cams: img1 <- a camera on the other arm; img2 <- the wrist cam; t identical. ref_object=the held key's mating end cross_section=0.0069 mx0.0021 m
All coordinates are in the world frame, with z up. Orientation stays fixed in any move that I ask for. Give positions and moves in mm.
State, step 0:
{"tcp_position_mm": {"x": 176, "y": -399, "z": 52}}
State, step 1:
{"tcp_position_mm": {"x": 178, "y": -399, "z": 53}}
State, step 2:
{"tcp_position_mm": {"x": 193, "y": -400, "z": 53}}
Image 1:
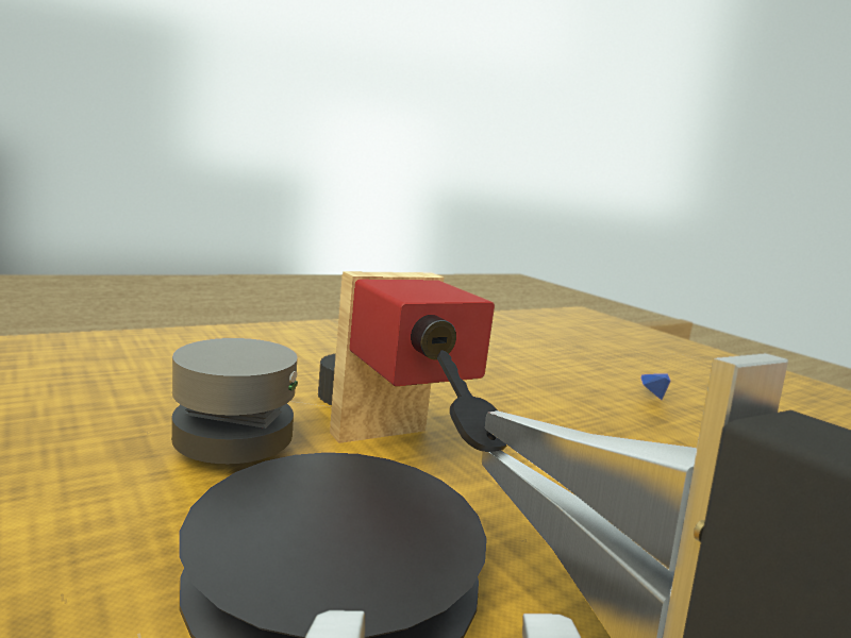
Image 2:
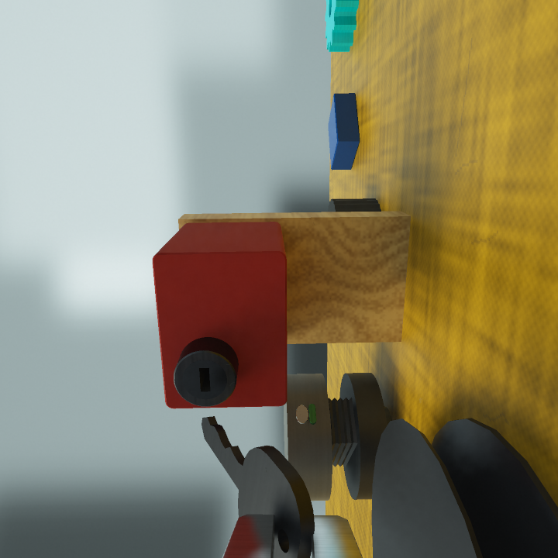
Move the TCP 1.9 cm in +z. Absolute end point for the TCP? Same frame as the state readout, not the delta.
{"x": 193, "y": -400, "z": 72}

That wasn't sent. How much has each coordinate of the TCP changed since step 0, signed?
{"x": 17, "y": -1, "z": 1}
